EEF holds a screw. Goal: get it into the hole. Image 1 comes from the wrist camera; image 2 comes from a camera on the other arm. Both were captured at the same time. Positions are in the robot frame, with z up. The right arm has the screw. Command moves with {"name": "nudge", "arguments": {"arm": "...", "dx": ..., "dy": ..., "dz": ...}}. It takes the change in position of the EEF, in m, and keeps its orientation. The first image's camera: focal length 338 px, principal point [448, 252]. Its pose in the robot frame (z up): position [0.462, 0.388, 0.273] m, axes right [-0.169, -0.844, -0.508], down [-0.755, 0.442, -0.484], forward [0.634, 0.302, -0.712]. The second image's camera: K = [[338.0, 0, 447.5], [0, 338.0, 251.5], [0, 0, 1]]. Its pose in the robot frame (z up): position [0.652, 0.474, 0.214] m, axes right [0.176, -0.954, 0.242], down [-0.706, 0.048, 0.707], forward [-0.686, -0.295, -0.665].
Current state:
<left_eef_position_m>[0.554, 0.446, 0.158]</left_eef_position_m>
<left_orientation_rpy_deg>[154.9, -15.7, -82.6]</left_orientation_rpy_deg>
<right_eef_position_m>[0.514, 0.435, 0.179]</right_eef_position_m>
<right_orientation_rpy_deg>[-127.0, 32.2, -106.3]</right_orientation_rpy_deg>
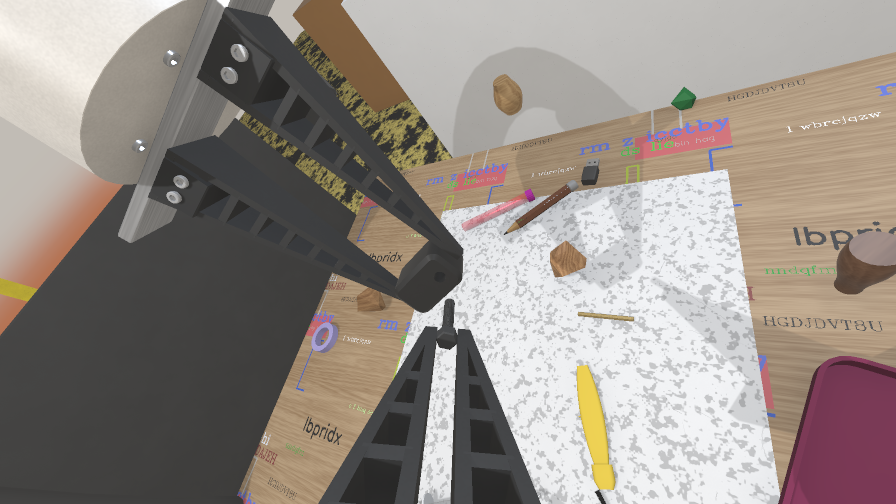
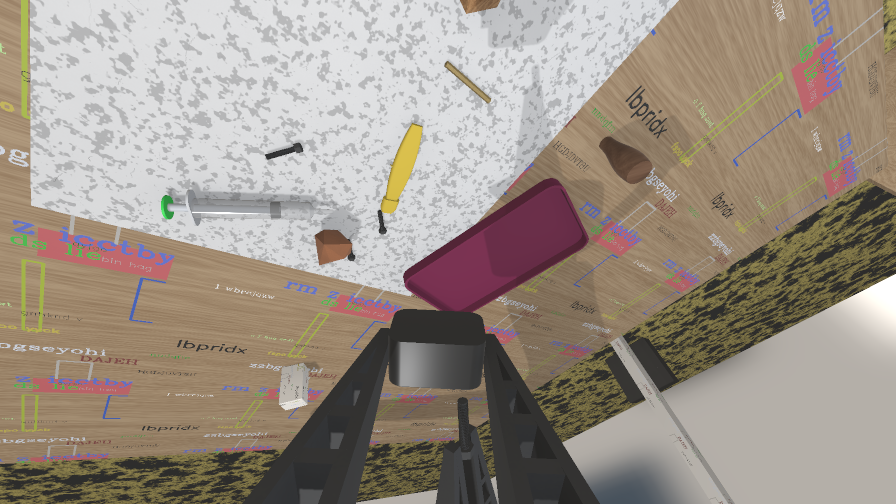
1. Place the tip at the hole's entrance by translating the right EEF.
{"name": "nudge", "arguments": {"arm": "right", "dx": 0.016, "dy": 0.004, "dz": -0.004}}
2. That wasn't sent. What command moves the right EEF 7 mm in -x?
{"name": "nudge", "arguments": {"arm": "right", "dx": -0.007, "dy": 0.000, "dz": 0.000}}
